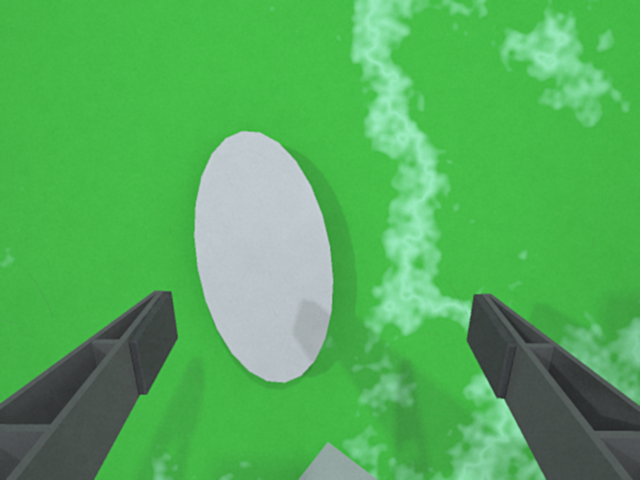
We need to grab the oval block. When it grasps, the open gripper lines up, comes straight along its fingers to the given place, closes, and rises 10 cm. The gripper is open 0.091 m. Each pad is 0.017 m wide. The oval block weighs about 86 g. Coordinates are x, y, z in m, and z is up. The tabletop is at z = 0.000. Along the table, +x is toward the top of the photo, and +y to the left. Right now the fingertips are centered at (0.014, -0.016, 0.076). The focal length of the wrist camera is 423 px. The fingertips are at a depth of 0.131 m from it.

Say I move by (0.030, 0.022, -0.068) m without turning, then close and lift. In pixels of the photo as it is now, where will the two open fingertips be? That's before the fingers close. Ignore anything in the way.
(178, 220) and (371, 222)

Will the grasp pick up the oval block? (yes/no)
yes

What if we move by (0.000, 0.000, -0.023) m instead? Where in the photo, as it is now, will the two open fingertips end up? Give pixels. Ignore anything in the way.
(197, 301) and (447, 304)

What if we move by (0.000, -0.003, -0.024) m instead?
(205, 301) and (454, 303)

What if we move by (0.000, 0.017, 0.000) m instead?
(119, 314) and (412, 317)

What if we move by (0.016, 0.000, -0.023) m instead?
(196, 259) and (448, 261)

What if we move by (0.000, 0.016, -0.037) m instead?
(166, 295) and (395, 297)

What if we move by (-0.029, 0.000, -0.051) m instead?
(217, 357) and (427, 360)

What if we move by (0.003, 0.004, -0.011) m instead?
(176, 298) and (447, 300)

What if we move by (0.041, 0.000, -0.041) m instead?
(209, 192) and (435, 194)
